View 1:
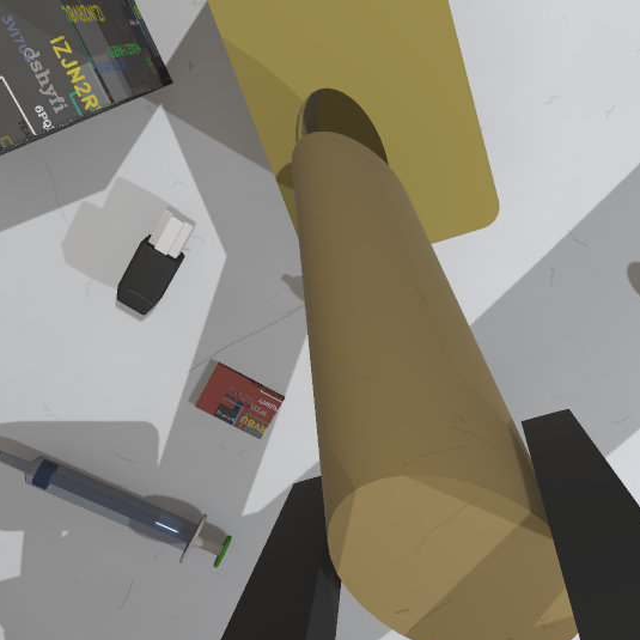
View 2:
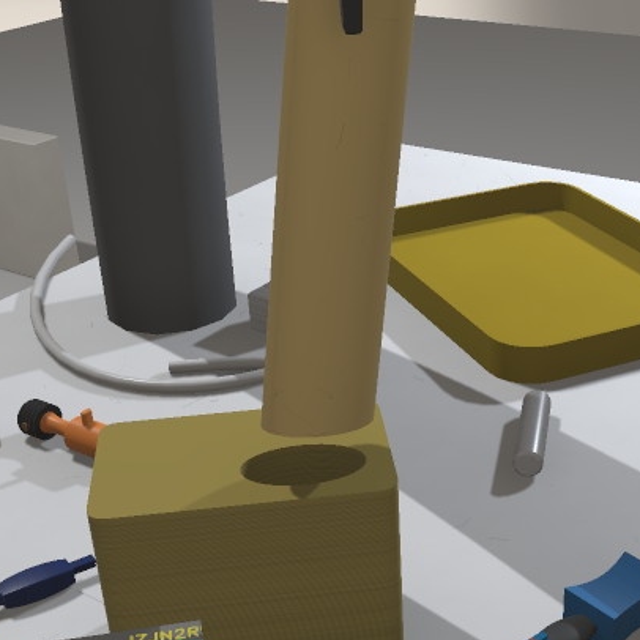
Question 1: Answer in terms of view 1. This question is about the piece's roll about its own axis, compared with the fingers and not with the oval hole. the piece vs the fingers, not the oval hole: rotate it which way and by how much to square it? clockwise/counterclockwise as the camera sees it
clockwise, 26°
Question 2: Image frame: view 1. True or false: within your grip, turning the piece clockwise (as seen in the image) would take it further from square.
False
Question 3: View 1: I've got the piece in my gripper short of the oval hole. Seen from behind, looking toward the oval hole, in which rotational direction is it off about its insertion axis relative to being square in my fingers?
Counter-clockwise
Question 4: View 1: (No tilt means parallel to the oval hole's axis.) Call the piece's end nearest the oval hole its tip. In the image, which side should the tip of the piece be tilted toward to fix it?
Right
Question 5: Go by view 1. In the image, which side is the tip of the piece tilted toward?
Left
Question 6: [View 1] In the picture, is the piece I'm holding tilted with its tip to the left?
Yes
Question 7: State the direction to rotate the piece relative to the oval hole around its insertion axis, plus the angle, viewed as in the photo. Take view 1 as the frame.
clockwise, 27°
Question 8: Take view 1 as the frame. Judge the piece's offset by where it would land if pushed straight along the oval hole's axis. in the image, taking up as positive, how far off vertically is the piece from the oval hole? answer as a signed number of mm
-5.1 mm
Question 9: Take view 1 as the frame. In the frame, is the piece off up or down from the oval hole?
down
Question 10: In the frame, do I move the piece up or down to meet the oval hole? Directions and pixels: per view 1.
up
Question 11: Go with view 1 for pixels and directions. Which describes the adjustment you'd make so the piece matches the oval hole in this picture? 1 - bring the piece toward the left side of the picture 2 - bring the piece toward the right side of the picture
1
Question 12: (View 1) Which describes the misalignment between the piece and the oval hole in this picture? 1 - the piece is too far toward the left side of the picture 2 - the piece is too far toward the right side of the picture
2
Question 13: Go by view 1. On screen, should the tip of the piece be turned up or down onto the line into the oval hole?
down
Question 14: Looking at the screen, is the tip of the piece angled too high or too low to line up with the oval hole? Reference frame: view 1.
Too high
